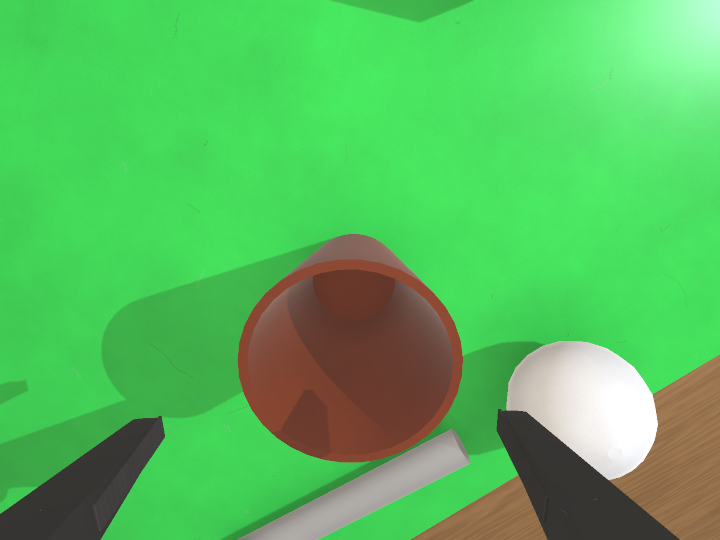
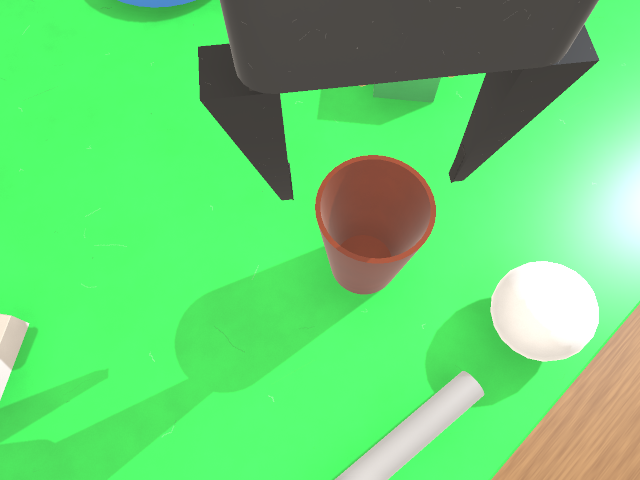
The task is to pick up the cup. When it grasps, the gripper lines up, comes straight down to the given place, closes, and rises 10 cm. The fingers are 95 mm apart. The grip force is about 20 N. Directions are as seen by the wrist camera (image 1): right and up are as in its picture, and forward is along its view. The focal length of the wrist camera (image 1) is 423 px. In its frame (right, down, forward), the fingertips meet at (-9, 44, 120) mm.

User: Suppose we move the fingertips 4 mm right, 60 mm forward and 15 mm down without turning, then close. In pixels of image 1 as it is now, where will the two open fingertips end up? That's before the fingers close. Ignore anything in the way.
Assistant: (237, 409) and (459, 404)

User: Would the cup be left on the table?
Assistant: Yes

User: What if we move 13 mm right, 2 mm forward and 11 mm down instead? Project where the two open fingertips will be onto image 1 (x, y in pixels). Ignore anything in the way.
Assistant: (212, 463) and (541, 456)

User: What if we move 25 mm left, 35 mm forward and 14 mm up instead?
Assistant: (139, 352) and (398, 347)

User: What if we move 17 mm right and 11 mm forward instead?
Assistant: (232, 413) and (539, 407)

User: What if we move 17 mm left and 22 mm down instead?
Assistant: (105, 502) and (438, 495)

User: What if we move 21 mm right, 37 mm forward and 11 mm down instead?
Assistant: (266, 417) and (521, 412)

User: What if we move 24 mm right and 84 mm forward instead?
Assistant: (294, 362) and (491, 358)

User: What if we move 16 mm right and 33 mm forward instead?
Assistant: (248, 392) and (510, 387)
